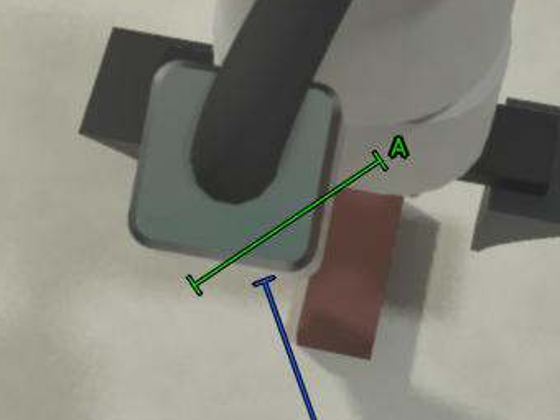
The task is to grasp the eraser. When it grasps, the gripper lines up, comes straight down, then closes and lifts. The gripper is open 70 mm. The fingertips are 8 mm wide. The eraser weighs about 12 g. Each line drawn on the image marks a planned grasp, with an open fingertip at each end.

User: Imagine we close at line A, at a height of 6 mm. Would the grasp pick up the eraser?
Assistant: No.
